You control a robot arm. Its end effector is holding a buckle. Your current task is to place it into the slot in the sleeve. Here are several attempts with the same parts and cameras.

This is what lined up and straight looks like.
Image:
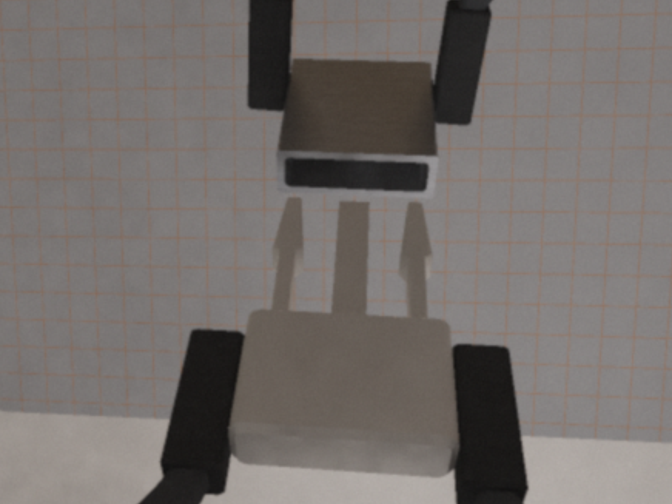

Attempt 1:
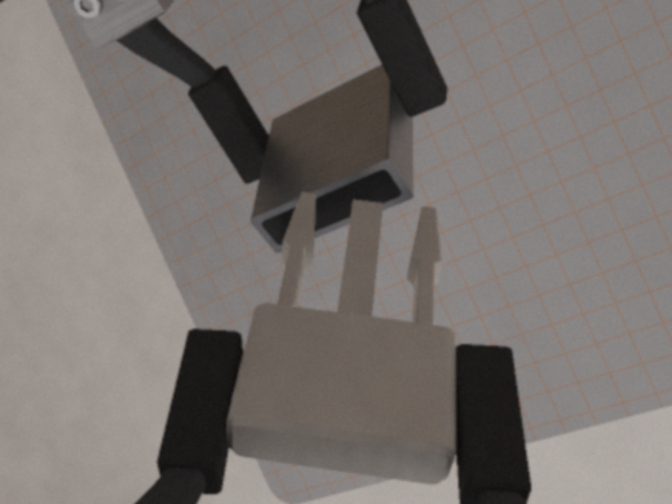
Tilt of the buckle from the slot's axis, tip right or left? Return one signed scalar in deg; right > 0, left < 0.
+2
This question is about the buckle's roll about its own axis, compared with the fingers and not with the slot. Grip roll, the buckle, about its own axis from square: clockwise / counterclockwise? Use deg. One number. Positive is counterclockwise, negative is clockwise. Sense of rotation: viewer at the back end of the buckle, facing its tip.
-3
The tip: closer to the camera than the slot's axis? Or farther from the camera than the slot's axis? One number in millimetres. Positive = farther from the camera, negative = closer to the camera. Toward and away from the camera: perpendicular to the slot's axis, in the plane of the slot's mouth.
-3
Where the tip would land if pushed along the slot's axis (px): [367, 199]
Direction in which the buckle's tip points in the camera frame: [0.15, -0.69, 0.71]
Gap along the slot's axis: 4 mm

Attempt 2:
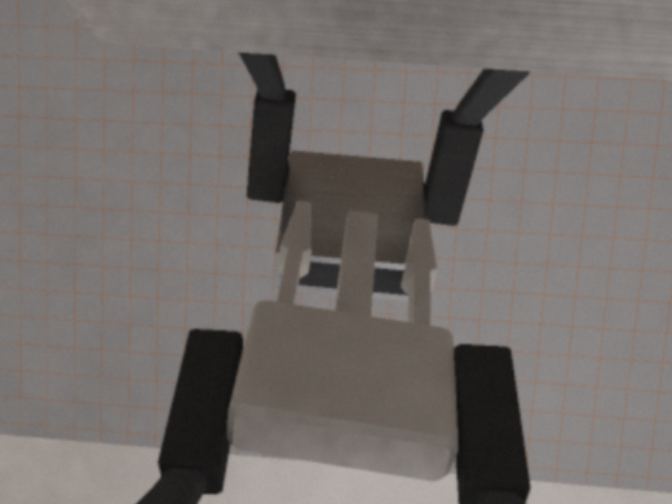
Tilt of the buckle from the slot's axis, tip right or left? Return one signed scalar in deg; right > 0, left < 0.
+2
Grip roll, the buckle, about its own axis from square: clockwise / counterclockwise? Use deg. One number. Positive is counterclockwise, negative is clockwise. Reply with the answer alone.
-6
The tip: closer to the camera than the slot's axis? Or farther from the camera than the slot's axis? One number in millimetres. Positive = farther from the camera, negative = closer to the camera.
-17
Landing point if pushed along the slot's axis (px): [361, 211]
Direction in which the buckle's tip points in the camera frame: [0.13, -0.63, 0.76]
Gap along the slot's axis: 4 mm

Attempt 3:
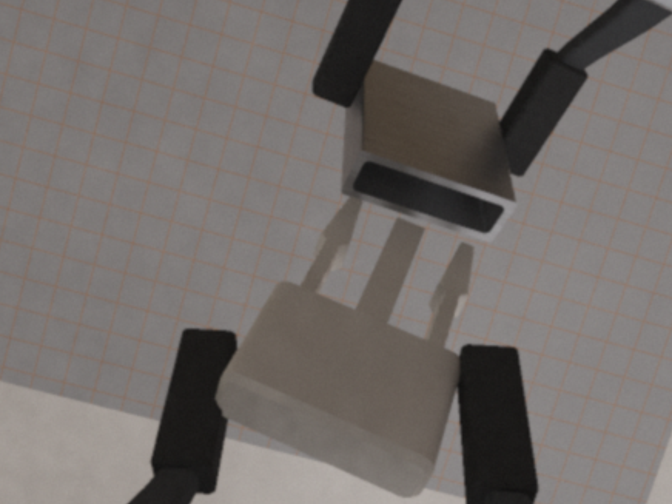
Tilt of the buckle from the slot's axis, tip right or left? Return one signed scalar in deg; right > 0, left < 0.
+14
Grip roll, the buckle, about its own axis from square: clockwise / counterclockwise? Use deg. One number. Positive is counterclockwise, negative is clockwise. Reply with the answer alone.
-14
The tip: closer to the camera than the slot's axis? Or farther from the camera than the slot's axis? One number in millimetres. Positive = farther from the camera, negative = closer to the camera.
+5
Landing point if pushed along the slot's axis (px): [405, 222]
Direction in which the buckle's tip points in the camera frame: [0.34, -0.58, 0.74]
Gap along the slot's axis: 3 mm

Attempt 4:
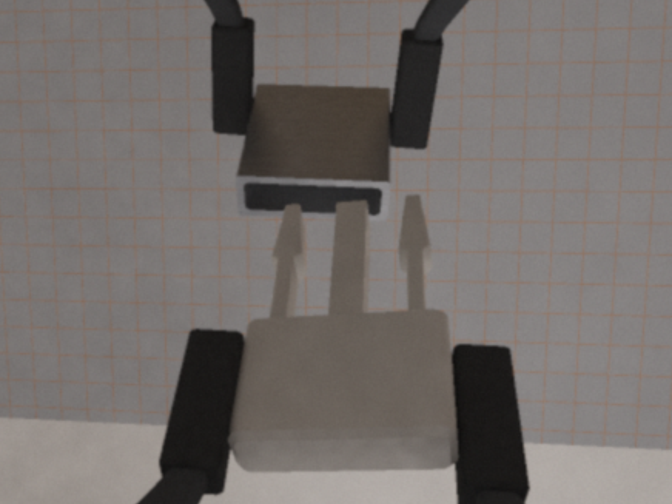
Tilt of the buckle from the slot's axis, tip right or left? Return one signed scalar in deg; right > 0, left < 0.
0
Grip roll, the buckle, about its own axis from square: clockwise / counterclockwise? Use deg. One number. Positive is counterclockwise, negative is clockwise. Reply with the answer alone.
+9
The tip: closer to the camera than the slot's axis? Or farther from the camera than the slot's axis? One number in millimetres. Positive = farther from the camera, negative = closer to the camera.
-8
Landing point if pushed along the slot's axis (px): [355, 171]
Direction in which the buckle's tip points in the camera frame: [0.10, -0.69, 0.72]
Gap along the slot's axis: 13 mm

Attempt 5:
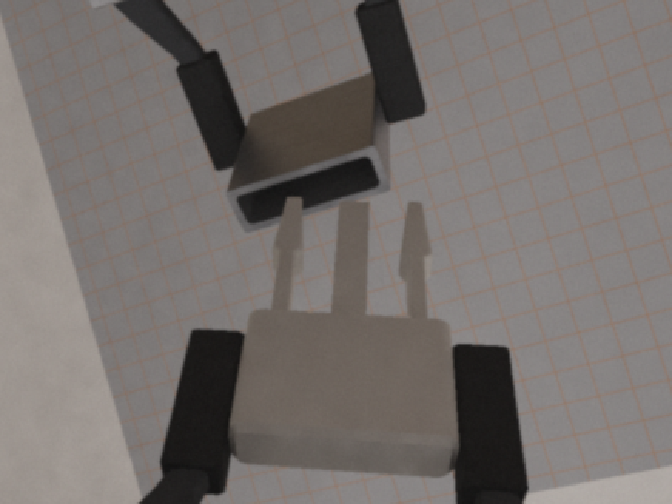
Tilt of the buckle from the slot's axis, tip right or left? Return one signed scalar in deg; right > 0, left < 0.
-1
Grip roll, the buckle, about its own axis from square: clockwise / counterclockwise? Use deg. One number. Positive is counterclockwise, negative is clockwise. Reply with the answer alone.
0
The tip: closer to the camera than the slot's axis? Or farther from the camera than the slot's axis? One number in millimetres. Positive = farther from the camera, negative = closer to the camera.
-1
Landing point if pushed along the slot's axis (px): [355, 191]
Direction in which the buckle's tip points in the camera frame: [0.10, -0.69, 0.72]
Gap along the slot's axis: 8 mm

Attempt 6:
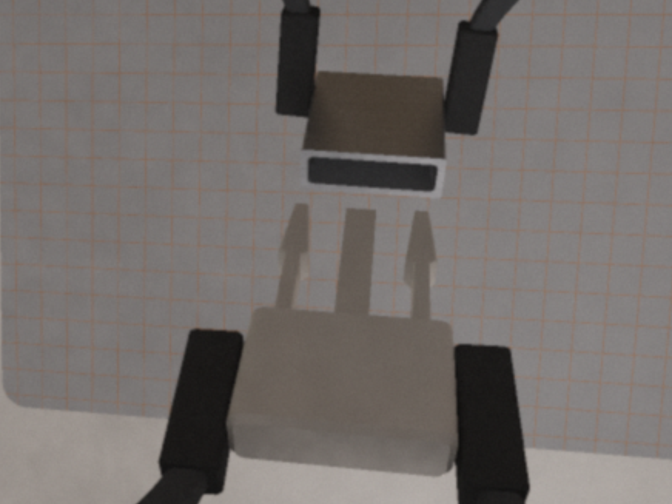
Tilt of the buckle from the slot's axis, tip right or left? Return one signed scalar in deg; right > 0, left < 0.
0
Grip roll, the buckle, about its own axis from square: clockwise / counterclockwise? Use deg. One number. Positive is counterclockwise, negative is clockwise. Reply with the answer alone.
0
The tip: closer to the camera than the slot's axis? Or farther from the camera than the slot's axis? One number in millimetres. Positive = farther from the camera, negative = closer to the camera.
-8
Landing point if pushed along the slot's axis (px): [368, 142]
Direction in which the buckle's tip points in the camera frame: [0.13, -0.65, 0.75]
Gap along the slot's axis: 26 mm

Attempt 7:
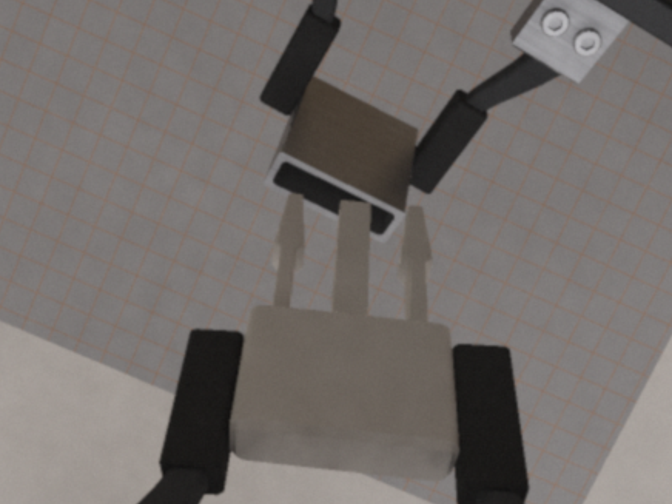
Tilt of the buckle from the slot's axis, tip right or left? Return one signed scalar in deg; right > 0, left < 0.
-7
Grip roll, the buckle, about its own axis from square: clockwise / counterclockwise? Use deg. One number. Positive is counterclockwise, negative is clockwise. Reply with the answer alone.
-4
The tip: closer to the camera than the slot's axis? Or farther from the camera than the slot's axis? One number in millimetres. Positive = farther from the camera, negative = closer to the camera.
-16
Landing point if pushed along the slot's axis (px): [371, 140]
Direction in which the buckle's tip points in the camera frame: [0.10, -0.69, 0.72]
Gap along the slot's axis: 25 mm
